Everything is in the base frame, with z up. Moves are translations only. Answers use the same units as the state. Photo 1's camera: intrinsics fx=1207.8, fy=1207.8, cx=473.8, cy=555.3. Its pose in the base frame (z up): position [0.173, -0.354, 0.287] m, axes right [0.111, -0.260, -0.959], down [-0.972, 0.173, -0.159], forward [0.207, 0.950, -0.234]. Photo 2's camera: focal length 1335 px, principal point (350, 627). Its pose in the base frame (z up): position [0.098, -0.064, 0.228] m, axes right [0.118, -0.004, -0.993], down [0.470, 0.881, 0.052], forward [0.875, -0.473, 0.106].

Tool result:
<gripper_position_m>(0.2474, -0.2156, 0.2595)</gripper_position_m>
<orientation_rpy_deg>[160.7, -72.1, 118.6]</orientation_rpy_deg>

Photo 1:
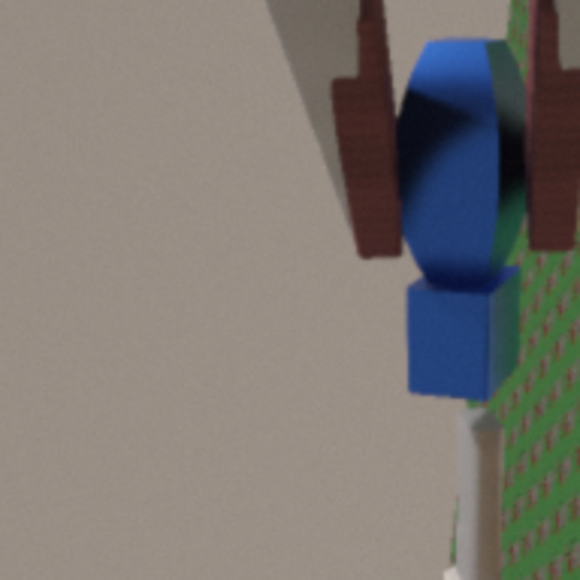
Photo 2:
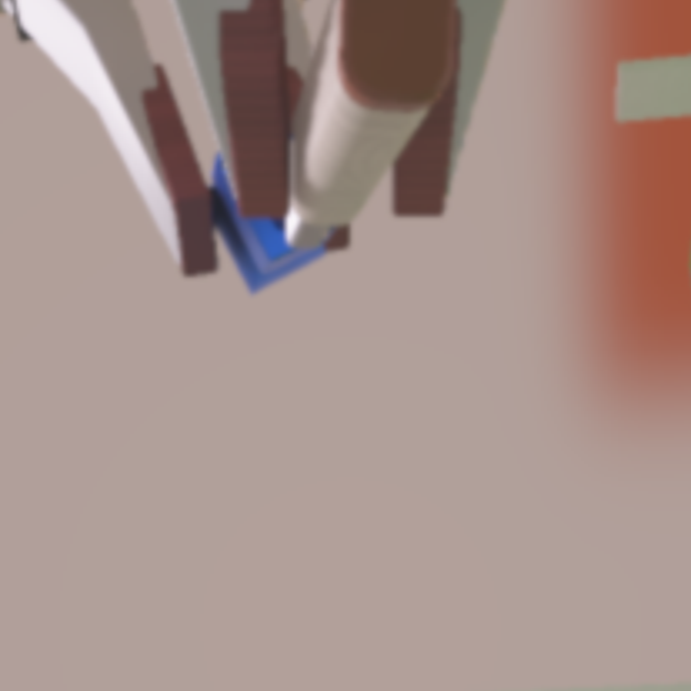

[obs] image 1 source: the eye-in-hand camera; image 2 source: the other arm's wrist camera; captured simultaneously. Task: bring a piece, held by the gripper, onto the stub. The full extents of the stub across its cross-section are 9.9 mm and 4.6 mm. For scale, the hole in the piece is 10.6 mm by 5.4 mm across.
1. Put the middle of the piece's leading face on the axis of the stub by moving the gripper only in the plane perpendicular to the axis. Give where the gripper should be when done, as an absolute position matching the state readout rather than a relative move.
(0.2504, -0.2125, 0.2566)
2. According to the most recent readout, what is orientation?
[160.7, -72.1, 118.6]
